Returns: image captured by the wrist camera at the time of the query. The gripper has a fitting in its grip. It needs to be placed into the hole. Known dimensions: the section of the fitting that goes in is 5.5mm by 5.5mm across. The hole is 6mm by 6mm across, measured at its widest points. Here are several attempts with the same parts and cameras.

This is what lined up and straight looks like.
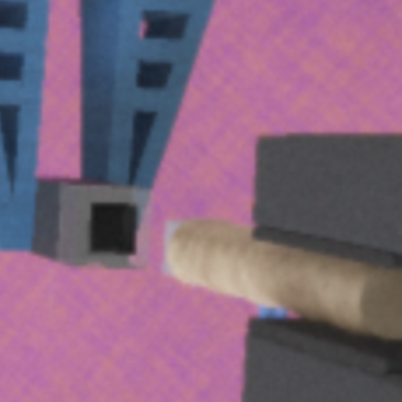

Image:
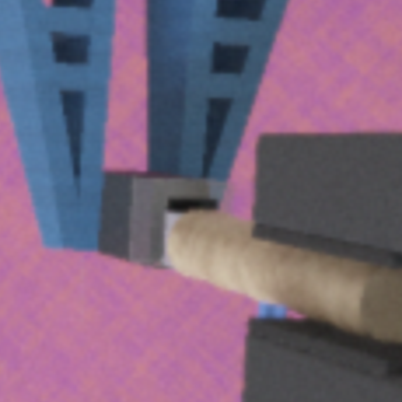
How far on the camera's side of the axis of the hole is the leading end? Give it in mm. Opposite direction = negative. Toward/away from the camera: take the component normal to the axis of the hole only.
1.0

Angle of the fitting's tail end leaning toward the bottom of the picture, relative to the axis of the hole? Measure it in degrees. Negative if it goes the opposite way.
1
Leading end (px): (187,238)
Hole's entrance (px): (191,225)
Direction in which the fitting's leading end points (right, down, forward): [-0.31, -0.05, 0.95]

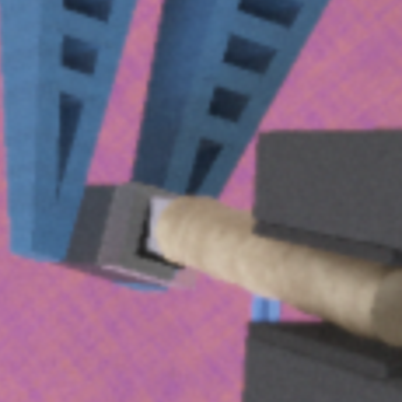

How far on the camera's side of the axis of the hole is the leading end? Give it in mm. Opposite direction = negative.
0.9

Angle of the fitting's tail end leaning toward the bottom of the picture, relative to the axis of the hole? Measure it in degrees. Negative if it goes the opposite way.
8
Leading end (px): (173,222)
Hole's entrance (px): (166,236)
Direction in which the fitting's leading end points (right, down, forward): [-0.36, -0.10, 0.93]

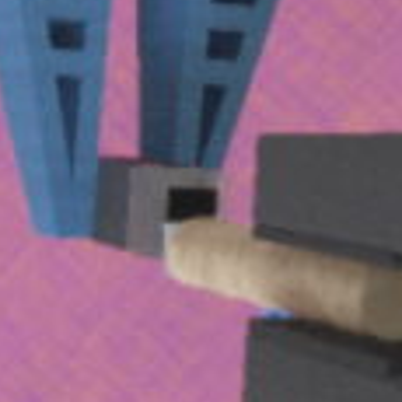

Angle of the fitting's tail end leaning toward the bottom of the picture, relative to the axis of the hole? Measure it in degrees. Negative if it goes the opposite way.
-1
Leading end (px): (187,247)
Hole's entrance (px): (191,215)
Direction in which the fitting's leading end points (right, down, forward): [-0.31, -0.02, 0.95]

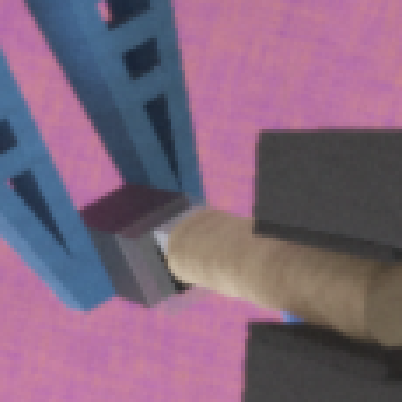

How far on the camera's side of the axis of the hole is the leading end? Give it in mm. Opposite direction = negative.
1.5

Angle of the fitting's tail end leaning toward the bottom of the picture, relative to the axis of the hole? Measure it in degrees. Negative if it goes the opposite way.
1
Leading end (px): (184,240)
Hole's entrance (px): (190,257)
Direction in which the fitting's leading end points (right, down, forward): [-0.32, -0.04, 0.95]

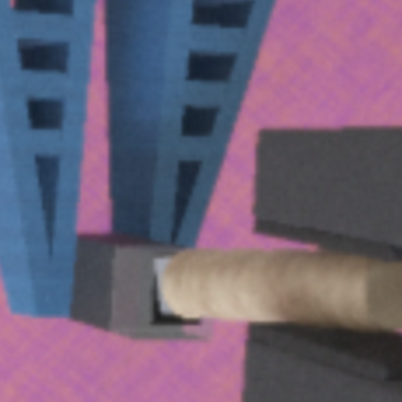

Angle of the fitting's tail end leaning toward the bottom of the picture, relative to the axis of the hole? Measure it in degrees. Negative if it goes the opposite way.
-5
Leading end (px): (180,281)
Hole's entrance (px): (177,296)
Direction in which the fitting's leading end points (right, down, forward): [-0.33, 0.08, 0.94]

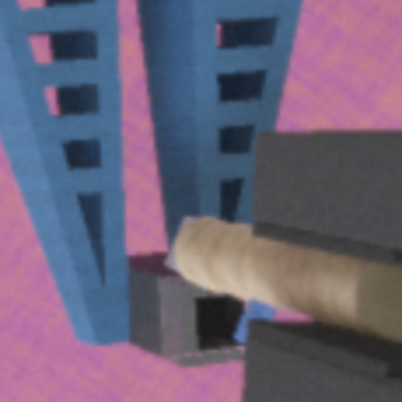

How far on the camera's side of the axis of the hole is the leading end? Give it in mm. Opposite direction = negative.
8.7

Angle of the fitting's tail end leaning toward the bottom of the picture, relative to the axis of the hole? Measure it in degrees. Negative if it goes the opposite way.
-1
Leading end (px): (196,250)
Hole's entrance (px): (220,321)
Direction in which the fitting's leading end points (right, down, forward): [-0.27, -0.01, 0.96]

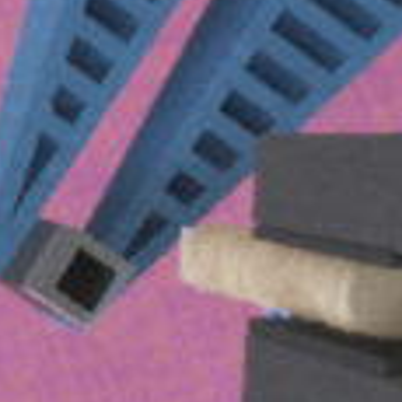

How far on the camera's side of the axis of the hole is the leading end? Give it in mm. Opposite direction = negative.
-1.7

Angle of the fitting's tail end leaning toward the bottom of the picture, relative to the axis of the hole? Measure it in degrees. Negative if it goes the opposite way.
0
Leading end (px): (204,253)
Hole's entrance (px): (86,280)
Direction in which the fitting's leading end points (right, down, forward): [-0.25, 0.00, 0.97]
